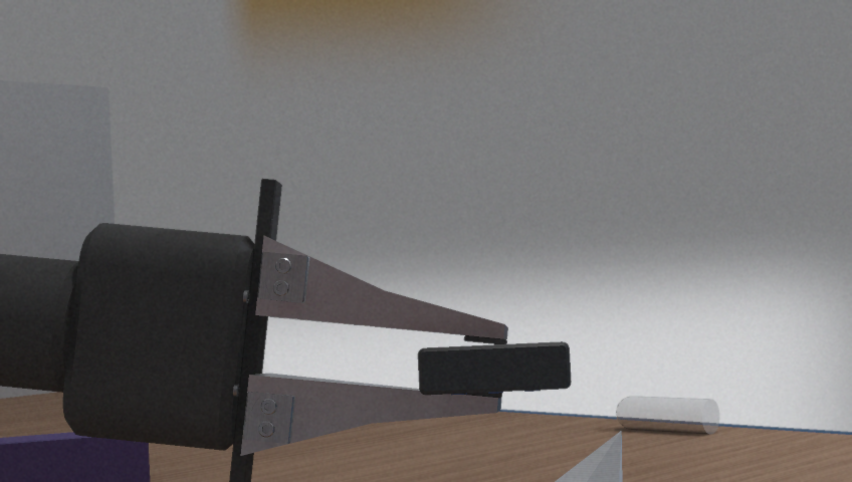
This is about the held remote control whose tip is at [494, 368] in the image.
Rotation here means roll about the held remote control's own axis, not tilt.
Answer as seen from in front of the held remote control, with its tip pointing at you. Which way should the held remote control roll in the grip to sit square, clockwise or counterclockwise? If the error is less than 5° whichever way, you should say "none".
clockwise
